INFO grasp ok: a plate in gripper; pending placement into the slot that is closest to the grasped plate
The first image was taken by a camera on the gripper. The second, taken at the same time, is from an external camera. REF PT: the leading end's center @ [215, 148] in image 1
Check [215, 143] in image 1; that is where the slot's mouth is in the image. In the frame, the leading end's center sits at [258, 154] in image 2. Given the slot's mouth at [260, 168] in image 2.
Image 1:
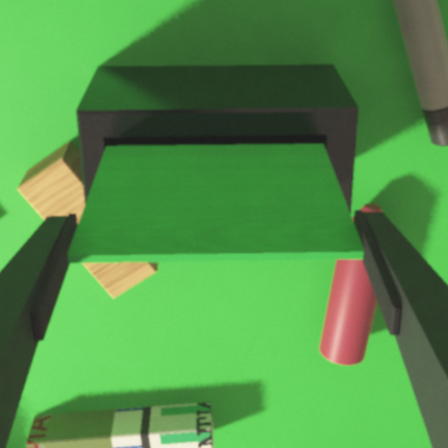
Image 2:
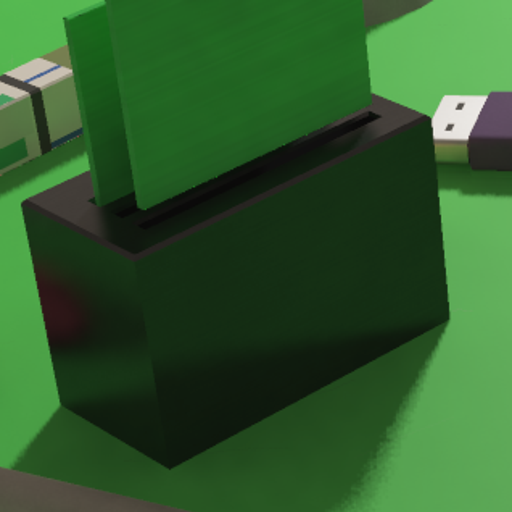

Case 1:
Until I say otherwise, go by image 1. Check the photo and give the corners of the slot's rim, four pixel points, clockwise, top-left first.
[105, 139], [324, 136], [324, 147], [106, 150]
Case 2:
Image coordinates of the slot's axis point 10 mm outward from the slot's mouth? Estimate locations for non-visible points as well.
[216, 155]
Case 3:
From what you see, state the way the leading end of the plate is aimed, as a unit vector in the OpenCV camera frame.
[-0.03, -0.44, 0.90]
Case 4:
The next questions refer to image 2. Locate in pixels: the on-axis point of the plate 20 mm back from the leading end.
[246, 65]
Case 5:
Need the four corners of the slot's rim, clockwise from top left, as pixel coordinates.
[135, 222], [368, 112], [378, 116], [145, 227]
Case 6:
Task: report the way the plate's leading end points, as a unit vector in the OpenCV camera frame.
[0.09, 0.80, 0.59]
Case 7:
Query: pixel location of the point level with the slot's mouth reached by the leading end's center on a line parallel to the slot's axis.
[259, 167]
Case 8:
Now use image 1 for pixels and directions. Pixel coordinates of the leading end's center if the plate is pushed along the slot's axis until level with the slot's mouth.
[215, 144]
